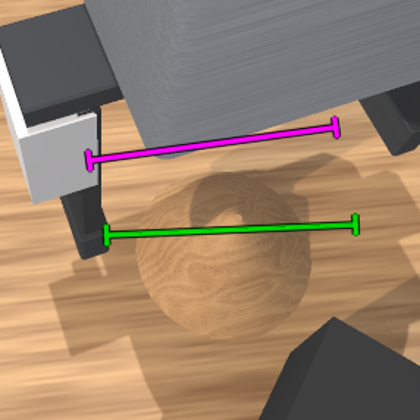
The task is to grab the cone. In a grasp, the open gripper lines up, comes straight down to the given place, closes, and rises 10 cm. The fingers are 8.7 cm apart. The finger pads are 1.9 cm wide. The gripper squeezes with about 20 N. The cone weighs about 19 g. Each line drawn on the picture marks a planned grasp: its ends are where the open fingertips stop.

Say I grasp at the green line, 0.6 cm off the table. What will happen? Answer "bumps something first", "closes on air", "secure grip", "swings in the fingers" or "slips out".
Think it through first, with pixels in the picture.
Open fingertips: (106, 235) and (355, 224)
Way in: clear.
The fingers overlap it by 2.5 cm from their tips.
They meet a corner or a slope.
That's too steep for friction to hold.
Answer: slips out
